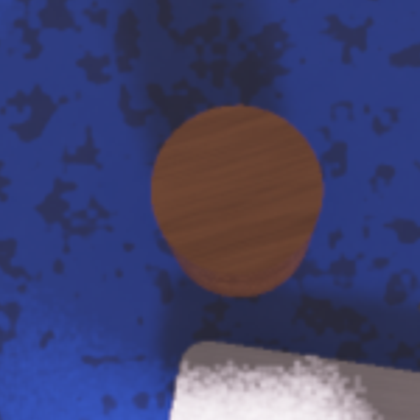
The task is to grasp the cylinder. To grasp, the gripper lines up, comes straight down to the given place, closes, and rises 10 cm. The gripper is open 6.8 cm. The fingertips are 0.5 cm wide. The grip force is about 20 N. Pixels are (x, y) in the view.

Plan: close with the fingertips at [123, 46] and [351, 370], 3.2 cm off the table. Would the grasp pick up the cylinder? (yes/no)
yes
